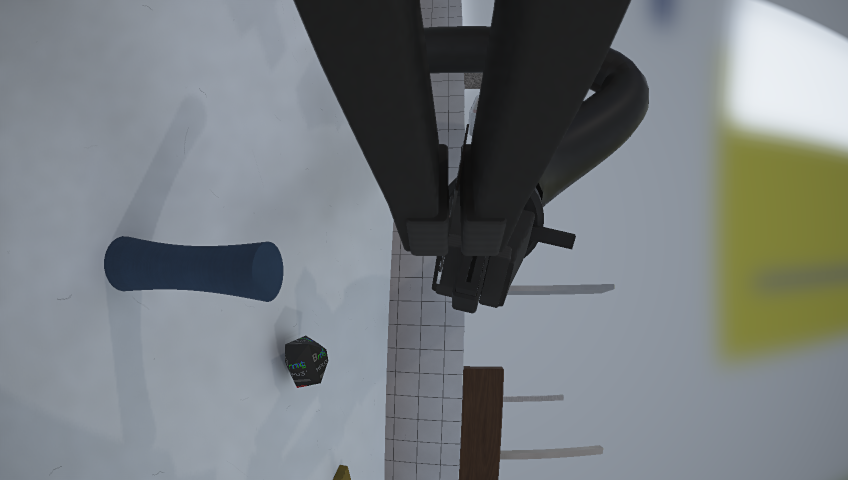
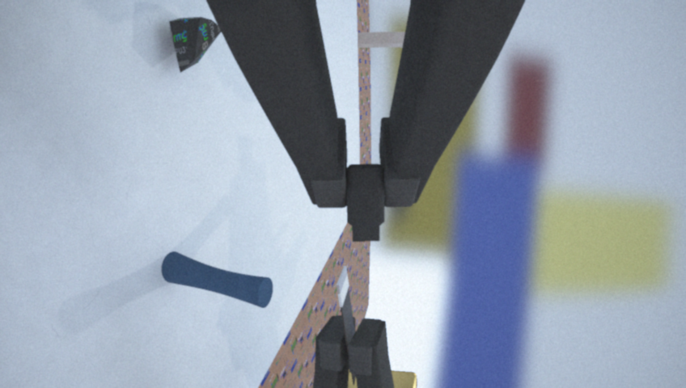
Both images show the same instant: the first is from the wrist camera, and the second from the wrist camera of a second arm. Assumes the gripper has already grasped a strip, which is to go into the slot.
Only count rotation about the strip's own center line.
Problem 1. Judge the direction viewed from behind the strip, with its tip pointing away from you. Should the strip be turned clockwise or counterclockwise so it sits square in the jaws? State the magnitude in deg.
Counterclockwise, 9.0 degrees
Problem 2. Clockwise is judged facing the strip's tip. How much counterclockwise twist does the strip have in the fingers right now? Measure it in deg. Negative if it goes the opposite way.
+9.0
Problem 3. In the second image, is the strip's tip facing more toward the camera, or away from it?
Toward
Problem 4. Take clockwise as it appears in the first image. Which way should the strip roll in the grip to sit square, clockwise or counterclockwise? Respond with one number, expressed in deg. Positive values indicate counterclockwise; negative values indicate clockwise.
+9.0
